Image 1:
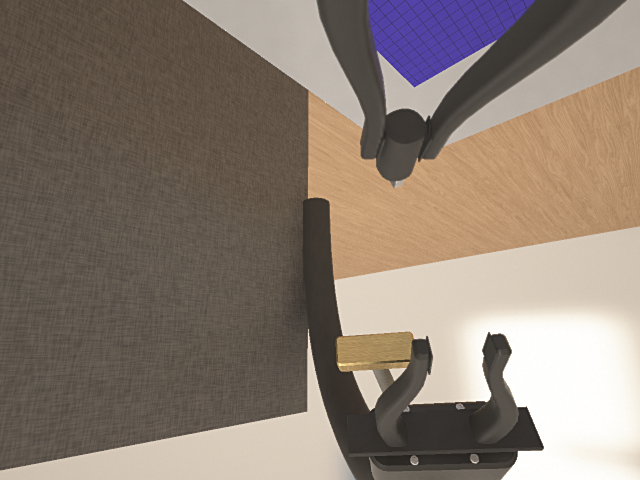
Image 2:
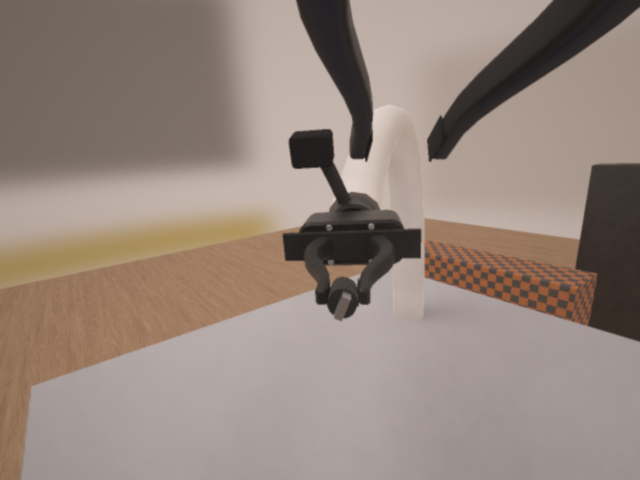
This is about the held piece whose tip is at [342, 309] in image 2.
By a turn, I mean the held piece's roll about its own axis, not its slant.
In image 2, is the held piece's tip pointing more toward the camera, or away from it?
toward

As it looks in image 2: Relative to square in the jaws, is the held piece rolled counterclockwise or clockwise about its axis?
clockwise
